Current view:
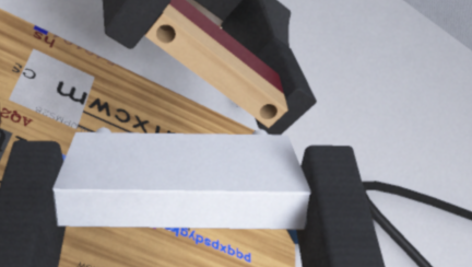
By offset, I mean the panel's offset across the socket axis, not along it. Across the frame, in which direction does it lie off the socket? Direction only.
left
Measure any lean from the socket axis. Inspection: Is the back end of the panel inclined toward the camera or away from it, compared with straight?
The back end is inclined 10° toward the camera.
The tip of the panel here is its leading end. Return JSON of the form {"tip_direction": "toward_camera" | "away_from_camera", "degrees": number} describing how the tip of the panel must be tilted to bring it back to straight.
{"tip_direction": "toward_camera", "degrees": 10}
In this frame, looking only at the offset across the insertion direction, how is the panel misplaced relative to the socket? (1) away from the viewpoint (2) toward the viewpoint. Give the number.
1
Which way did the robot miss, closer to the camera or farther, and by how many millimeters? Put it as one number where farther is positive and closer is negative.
+2 mm
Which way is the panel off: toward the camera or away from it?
Away from the camera, 2 mm.
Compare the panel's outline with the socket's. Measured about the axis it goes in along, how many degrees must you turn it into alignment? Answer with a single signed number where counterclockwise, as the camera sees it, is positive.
-38 degrees
